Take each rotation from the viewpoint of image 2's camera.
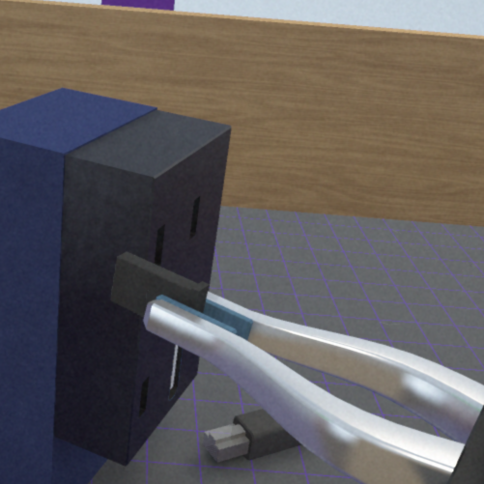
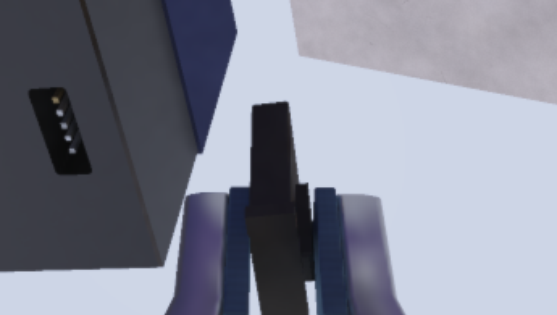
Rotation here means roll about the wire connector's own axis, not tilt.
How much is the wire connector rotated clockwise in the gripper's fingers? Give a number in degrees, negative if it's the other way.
-8

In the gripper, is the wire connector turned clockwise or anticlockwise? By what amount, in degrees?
8° anticlockwise
